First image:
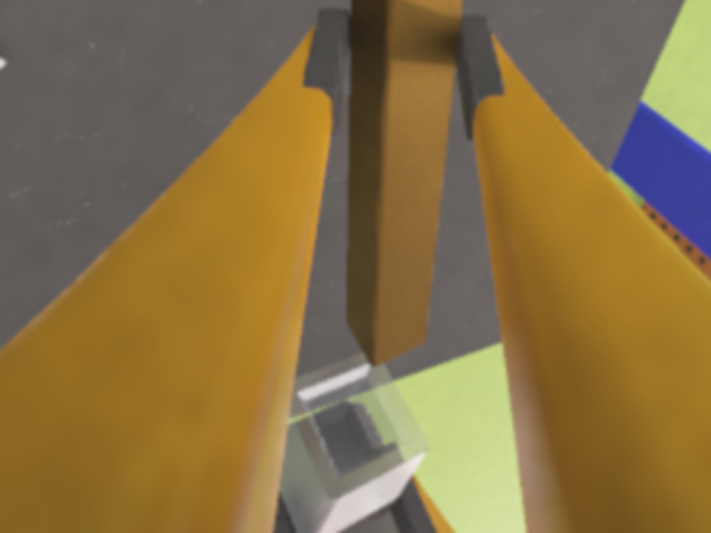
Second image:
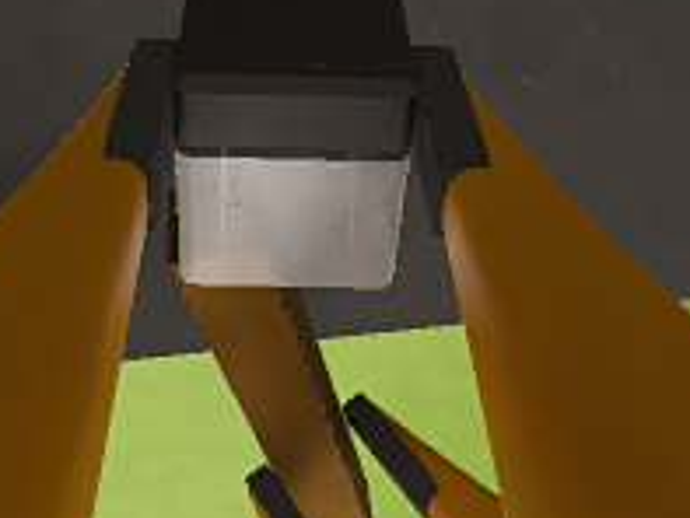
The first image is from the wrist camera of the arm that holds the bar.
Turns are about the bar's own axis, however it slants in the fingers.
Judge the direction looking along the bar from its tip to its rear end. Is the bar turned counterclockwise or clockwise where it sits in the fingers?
clockwise

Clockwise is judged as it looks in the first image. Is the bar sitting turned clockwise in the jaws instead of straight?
no

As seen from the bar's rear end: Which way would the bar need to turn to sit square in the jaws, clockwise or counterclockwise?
clockwise

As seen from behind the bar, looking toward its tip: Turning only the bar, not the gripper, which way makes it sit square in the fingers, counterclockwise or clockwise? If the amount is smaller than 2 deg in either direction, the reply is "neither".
clockwise

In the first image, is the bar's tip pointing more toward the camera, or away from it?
away
